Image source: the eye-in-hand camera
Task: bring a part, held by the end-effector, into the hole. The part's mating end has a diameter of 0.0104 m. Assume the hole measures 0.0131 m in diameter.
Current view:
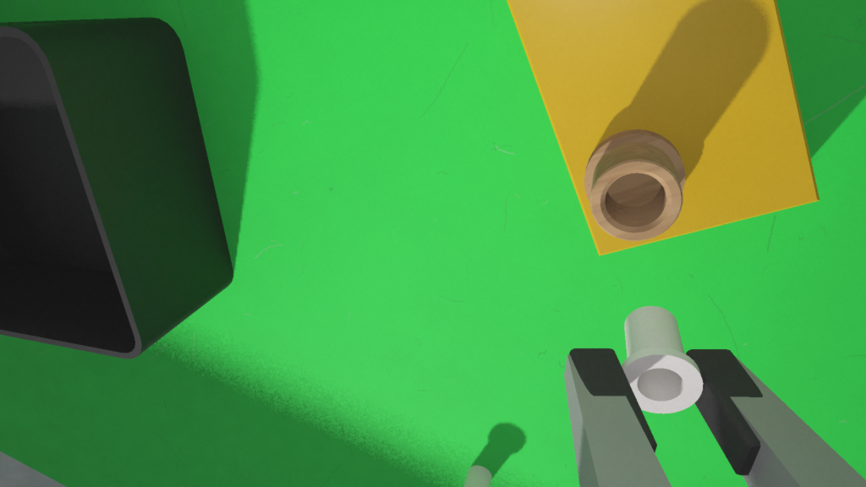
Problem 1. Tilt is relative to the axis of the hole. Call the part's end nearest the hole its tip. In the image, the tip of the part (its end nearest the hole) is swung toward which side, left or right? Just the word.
left
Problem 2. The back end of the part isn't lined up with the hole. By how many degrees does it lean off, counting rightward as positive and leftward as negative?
+1.9°
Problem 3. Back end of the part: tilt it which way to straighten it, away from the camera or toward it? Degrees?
Toward the camera, 3.7°
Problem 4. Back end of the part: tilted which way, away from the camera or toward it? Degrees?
Away from the camera, 3.7°
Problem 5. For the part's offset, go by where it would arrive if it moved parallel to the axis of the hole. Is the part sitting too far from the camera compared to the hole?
Yes
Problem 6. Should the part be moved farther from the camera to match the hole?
No
